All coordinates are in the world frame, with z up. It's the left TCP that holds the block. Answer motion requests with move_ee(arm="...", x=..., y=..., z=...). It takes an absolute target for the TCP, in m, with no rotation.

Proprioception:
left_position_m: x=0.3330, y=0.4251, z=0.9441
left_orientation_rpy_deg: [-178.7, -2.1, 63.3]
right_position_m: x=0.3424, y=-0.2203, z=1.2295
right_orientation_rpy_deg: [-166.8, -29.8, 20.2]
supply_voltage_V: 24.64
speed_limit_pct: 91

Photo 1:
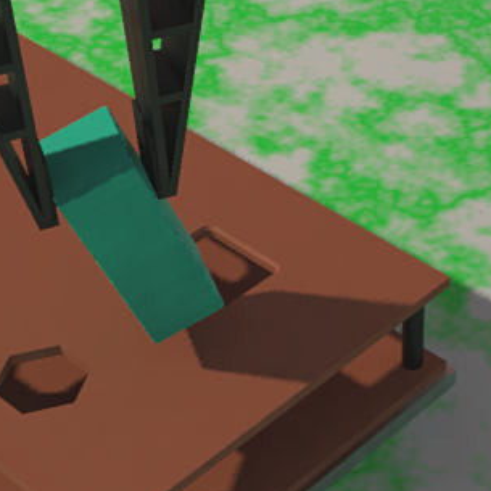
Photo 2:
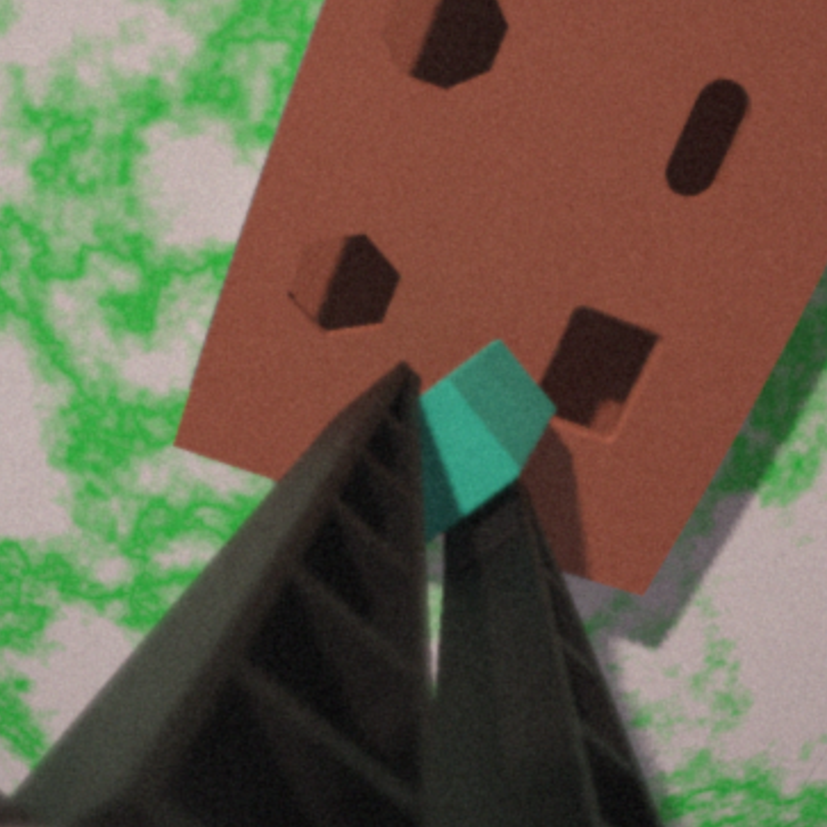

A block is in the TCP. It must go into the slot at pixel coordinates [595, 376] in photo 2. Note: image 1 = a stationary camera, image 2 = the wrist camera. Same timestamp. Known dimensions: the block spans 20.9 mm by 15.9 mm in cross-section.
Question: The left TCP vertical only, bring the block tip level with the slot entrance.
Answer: move_ee(arm="left", x=0.3330, y=0.4251, z=0.9345)
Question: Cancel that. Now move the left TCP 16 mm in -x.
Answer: move_ee(arm="left", x=0.3170, y=0.4251, z=0.9441)
